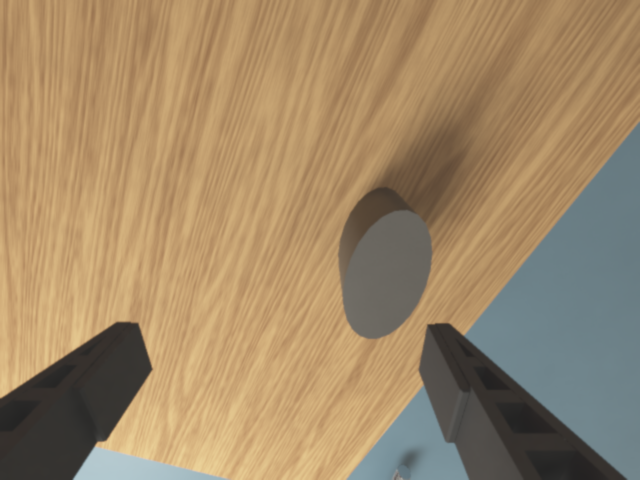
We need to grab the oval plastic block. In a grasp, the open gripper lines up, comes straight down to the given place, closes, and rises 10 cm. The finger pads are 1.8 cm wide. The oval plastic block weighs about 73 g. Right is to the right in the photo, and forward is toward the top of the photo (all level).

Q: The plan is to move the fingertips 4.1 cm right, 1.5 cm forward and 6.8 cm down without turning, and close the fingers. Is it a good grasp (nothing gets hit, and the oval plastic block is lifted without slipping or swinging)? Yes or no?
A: Yes
